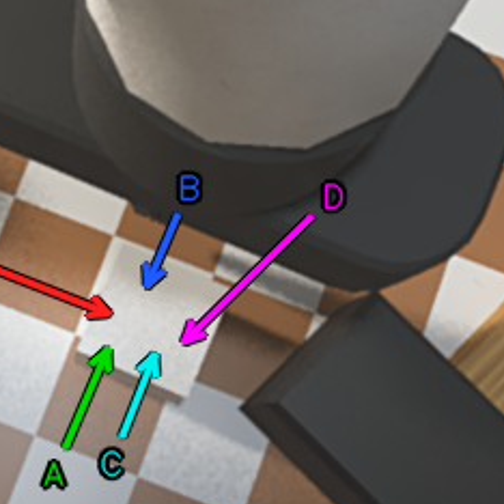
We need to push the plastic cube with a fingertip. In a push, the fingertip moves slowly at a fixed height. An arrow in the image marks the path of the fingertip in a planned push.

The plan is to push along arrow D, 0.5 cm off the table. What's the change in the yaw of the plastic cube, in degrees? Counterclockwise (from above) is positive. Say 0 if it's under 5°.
-22
